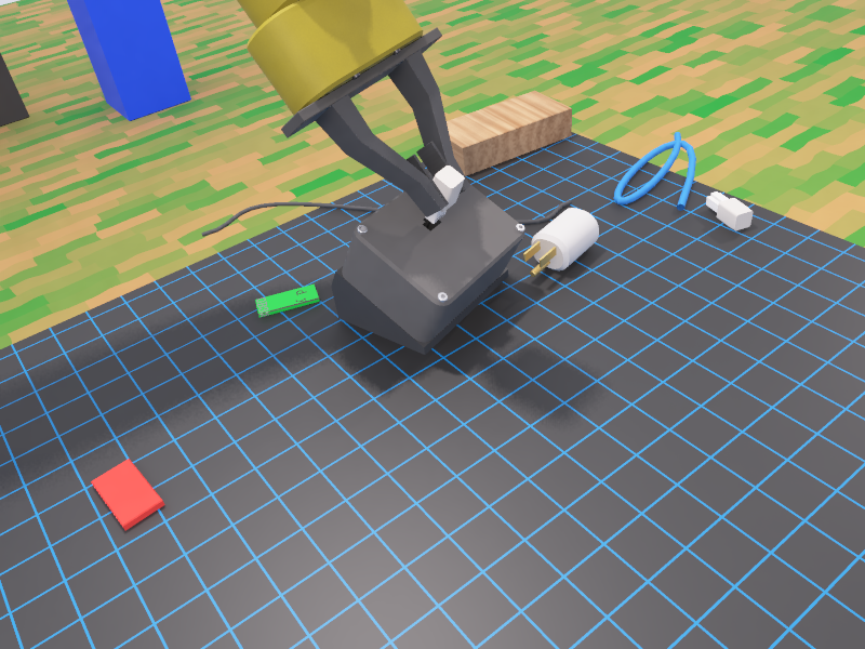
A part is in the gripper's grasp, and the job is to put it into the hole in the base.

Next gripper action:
Tilt the part's rear end 2.9 degrees away from the viewer, pivoting on its tip. Then push it straight in.
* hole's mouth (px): (432, 223)
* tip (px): (435, 216)
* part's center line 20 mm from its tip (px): (443, 194)
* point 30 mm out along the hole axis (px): (446, 190)
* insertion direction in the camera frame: [-0.28, 0.54, 0.80]
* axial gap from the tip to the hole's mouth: 6.6 mm
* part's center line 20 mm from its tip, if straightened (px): (444, 194)
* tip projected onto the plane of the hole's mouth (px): (432, 223)
